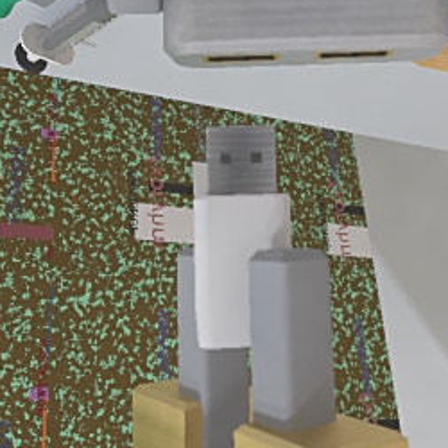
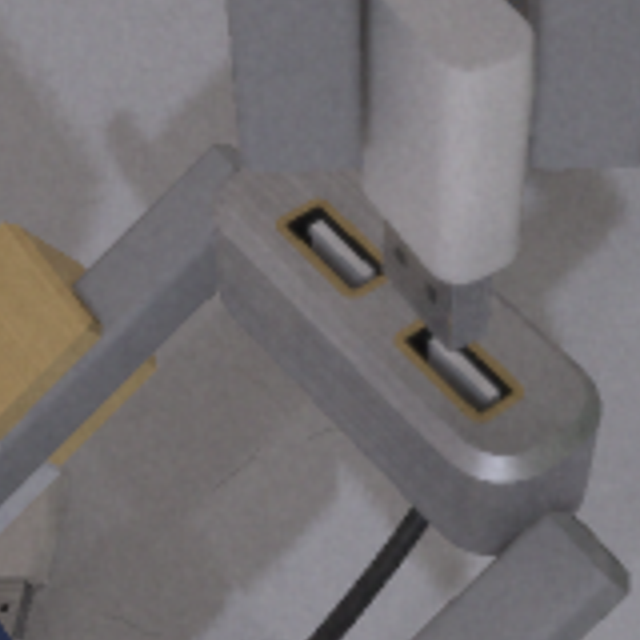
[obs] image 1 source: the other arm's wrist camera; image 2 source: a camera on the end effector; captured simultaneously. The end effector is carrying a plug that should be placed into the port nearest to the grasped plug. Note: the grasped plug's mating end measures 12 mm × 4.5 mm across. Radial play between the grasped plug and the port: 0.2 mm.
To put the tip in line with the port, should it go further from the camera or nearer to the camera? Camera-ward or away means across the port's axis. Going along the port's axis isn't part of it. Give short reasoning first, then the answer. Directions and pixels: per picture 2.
Picture 2: tip at (434, 303), port at (458, 365)
Picture 1: tip at (239, 126), port at (241, 58)
Let g be the gap along the axis, d the offset away from picture 2's camera, and s the offset to the right in picture 2
s ≈ -2.8 mm
In picture 2 it looks 5.7 mm out along the axis: 0.61 g + 0.79 d + 0.01 s = 5.7
In picture 1 it looks 12.2 mm out along the axis: 0.98 g + 0.12 d + 0.15 s = 12.2
Solving: g = 13.2 mm, d = -3.0 mm
Answer: further
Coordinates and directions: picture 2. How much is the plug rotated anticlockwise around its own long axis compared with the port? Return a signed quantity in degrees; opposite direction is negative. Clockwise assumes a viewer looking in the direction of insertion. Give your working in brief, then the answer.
Across its tip, its midline runs from (414, 313) to (454, 294)
Matched to the port, that would run from (416, 315) to (452, 292)
So it's rolled about 7° clockwise
Answer: -7
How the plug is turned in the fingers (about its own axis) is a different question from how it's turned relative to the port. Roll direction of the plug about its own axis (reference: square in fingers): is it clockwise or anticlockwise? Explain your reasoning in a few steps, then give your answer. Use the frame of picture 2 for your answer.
Across its tip, its midline runs from (414, 313) to (454, 294)
Square in the fingers, that would run from (410, 304) to (457, 303)
So it's rolled about 31° anticlockwise
Answer: anticlockwise
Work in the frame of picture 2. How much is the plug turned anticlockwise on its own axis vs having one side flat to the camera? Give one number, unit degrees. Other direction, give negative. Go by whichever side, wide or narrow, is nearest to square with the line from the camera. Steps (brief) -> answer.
Across its tip, its midline runs from (414, 313) to (454, 294)
Square to the camera, that would run from (410, 303) to (457, 304)
So it's rolled about 35° anticlockwise
Answer: 35
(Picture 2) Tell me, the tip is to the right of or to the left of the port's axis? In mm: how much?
left, 2.8 mm
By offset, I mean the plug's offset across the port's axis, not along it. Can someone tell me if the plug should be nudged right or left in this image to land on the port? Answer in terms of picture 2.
It should be nudged right.
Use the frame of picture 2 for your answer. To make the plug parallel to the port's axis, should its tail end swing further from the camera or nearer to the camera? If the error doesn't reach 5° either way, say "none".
none
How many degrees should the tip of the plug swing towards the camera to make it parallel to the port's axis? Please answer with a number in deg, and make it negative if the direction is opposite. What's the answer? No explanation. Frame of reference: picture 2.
0
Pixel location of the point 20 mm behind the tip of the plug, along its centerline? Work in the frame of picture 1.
(242, 241)
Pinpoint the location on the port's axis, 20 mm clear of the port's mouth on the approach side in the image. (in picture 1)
(243, 166)
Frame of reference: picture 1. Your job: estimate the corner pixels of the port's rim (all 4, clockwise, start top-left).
(206, 56), (274, 54), (275, 59), (209, 61)
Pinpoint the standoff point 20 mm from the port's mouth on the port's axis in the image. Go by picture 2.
(468, 235)
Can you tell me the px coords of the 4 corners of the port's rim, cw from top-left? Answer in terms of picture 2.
(402, 340), (437, 318), (515, 391), (479, 415)
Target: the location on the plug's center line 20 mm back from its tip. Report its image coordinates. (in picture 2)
(440, 155)
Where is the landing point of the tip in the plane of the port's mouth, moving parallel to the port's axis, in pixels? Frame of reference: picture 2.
(429, 386)
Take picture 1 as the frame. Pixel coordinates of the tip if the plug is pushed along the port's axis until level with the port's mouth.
(238, 54)
